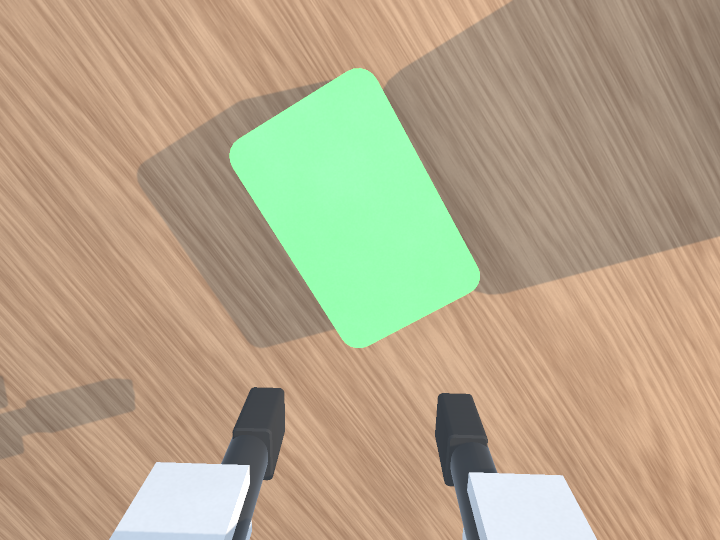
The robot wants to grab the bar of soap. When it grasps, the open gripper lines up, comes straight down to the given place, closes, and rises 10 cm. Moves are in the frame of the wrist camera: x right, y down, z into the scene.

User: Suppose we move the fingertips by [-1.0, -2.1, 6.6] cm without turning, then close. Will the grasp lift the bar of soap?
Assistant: No.

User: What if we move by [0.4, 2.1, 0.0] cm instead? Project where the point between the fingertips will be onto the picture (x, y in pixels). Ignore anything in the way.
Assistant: [376, 488]

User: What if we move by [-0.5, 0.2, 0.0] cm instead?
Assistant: [342, 418]

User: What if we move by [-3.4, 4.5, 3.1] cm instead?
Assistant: [260, 521]
